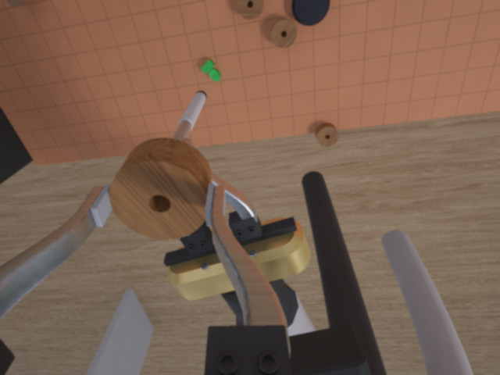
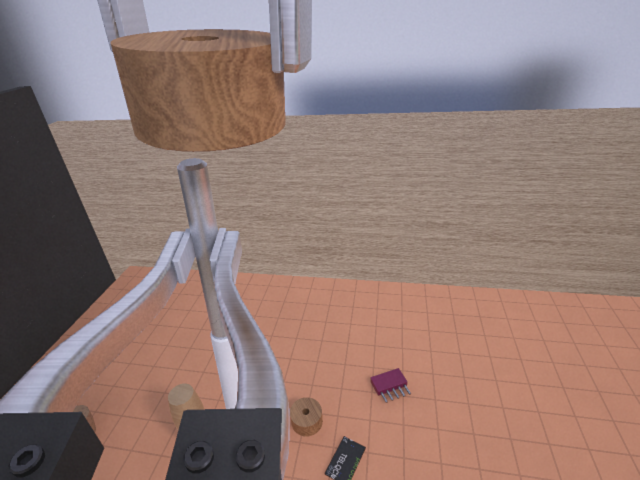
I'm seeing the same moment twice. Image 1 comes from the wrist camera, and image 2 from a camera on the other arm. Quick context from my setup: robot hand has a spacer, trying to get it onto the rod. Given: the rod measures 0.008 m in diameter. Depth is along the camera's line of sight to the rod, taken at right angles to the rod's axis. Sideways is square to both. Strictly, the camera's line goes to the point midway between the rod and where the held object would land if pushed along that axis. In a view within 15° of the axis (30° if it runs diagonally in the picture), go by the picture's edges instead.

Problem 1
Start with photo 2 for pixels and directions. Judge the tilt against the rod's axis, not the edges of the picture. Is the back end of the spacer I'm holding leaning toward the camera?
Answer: Yes.
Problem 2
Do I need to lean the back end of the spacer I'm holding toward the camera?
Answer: No.
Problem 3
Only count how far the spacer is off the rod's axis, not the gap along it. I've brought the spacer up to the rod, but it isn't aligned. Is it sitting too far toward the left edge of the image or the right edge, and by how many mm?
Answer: The right edge, 6.9 mm
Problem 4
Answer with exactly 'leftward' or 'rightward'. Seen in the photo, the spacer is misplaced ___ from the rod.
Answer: rightward
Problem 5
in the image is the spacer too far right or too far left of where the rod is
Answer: too far right
